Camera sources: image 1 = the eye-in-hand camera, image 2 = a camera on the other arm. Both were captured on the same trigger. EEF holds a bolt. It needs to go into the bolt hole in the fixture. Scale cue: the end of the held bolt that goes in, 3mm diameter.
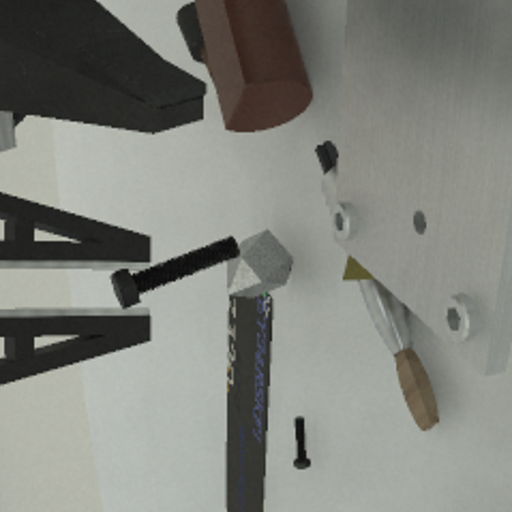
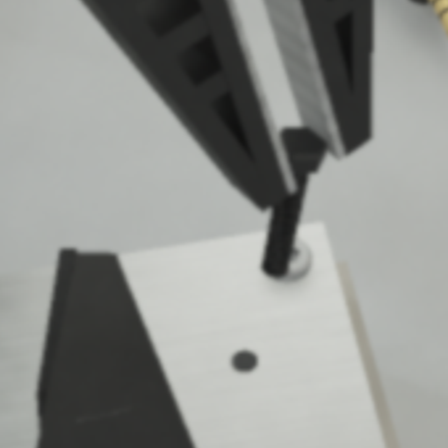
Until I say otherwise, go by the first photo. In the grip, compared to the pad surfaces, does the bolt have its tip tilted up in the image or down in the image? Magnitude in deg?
21° up
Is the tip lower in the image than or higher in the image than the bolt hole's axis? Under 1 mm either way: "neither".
neither
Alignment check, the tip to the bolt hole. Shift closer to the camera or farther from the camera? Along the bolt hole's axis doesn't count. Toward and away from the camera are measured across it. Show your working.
The first photo: tip at [235, 246], bolt hole at [419, 222]
The second photo: tip at [274, 269], bolt hole at [244, 361]
Let g be the gap along the axis, d the offset away from the first photo's camera, and s the offset downward in the first photo
s ≈ 0.2 mm
In the first photo it looks 23.8 mm out along the axis: 0.87 g + 0.49 d = 23.8
In the second photo it looks 8.9 mm out along the axis: 0.58 g - 0.7 d + 0.42 s = 8.9
Solving: g = 23.5 mm, d = 6.9 mm
So: closer
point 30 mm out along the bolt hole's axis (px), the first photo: [199, 248]
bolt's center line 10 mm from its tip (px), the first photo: [164, 273]
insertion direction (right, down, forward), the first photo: [0.93, -0.13, 0.35]
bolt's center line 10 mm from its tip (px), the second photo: [290, 193]
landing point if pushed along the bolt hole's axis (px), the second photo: [280, 400]
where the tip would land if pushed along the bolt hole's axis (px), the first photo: [395, 226]
